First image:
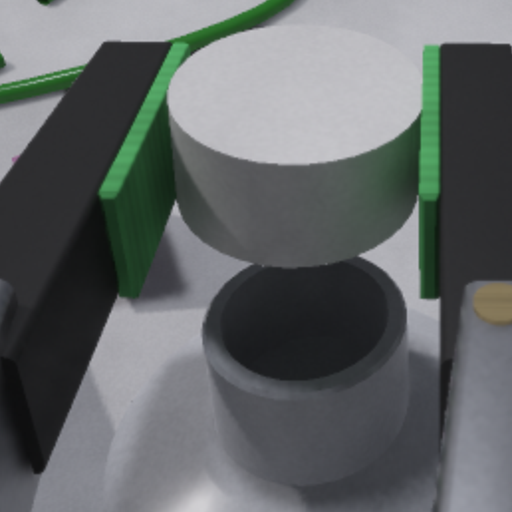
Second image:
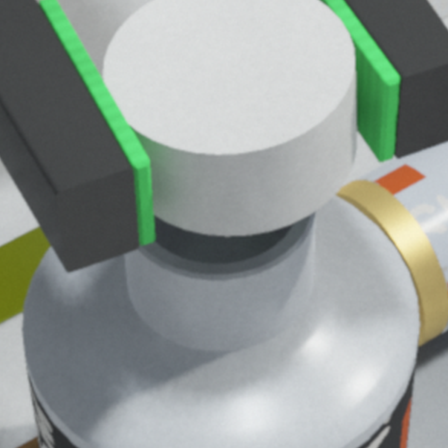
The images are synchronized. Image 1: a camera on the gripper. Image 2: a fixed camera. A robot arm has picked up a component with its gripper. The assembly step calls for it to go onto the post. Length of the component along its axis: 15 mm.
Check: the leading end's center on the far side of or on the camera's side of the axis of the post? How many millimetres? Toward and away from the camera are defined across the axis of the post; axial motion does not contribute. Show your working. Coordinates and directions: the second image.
The second image: leading end at (237, 146), post at (218, 202)
The first image: leading end at (299, 184), post at (305, 314)
Let g be the gap along the axis, d the offset away from the second image's camera, and s the offset to the right in the second image
s ≈ 2.7 mm
In the second image it looks 7.3 mm out along the axis: 0.67 g + 0.74 d - 0.01 s = 7.3
In the first image it looks 16.2 mm out along the axis: 0.72 g - 0.58 d + 0.39 s = 16.2
Solving: g = 16.8 mm, d = -5.3 mm
Answer: Camera's side, 5.3 mm
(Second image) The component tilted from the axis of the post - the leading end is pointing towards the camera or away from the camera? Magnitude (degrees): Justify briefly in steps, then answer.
If it were straight, the component would be seen about 44° from end-on
It's seen about 43° from end-on
Its back end leans 44 - 43 = 1° towards the camera, so its leading end points away from the camera
Answer: Away, 1°
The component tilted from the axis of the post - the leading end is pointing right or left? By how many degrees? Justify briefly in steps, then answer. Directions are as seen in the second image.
Leading end at (237, 146)
10 mm back along its center line: (232, 91)
If it were straight, that would be at (236, 91)
The difference has a component of 4.7 px left
At about 7.95 px/mm, that's 4.7 / 7.95 = 0.6 mm
Its back end leans asin(0.6 / 10) = 3° that way, so its leading end points right
Answer: Right, 3°
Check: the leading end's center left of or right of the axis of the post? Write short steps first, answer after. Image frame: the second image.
Leading end at (237, 146), post at (218, 202)
Gap along the axis ≈ 16.8 mm
Pushed straight on, it lands at (239, 230)
Its miss has a component of 19.8 px right
Scale that way ≈ 7.25 px/mm
Offset = 19.8 / 7.25 = 2.7 mm
Answer: Right
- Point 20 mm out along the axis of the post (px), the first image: (295, 194)
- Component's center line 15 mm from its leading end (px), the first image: (298, 87)
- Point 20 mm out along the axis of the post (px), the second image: (215, 100)
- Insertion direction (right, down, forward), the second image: [-0.03, 0.67, 0.74]
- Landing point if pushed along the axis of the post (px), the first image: (307, 282)
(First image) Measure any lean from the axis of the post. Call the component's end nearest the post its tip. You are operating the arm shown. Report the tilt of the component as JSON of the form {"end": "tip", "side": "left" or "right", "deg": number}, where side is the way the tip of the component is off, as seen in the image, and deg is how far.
{"end": "tip", "side": "left", "deg": 3}
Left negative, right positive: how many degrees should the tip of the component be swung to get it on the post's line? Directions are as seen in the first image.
3°
